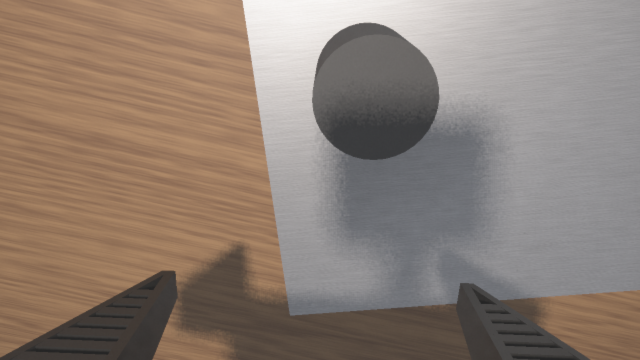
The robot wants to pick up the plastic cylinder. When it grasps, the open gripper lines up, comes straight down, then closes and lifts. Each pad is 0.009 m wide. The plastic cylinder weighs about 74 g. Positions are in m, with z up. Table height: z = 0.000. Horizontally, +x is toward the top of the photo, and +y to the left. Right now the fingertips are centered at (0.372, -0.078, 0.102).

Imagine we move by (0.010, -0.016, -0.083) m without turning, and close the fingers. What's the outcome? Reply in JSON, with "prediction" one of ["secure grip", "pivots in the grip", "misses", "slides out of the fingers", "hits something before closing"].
{"prediction": "misses"}

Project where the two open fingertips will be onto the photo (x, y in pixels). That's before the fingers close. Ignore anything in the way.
(264, 159) and (452, 167)

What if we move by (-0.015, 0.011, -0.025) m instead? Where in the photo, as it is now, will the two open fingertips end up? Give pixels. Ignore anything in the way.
(170, 280) and (405, 290)

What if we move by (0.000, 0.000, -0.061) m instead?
(218, 200) and (422, 208)

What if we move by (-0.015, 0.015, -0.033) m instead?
(165, 267) and (390, 276)

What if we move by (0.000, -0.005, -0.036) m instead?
(219, 228) and (449, 238)

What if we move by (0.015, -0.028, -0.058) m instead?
(286, 168) and (499, 177)

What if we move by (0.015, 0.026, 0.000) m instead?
(80, 239) and (371, 251)

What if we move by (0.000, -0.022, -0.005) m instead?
(252, 275) and (526, 287)

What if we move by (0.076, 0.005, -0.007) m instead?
(131, 13) and (461, 26)
